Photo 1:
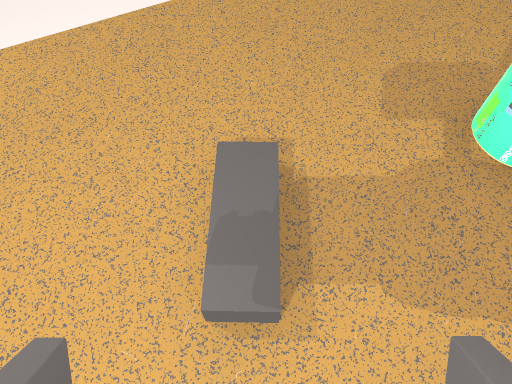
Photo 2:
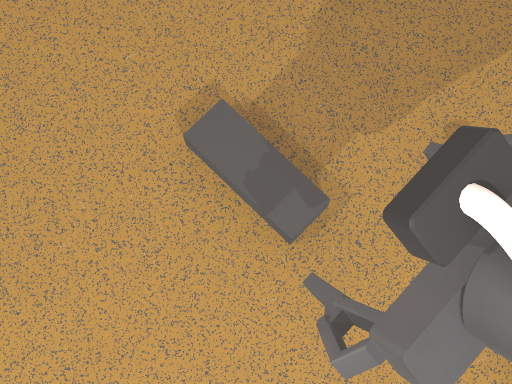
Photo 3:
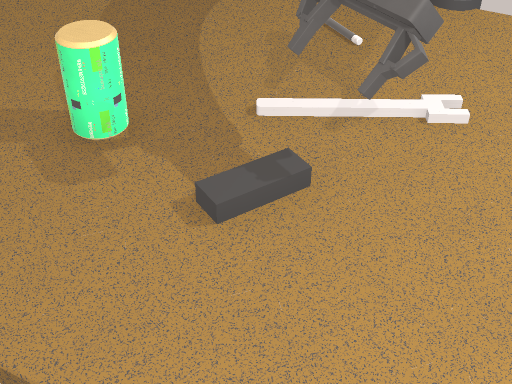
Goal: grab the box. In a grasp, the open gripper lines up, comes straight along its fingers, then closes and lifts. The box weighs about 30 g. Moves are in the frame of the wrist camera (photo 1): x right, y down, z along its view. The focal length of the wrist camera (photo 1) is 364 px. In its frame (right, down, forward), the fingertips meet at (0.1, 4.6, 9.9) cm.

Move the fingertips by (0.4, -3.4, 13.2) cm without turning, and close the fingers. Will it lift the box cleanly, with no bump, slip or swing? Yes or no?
Yes

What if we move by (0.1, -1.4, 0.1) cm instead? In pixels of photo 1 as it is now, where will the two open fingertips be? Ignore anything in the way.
(74, 308) and (449, 307)
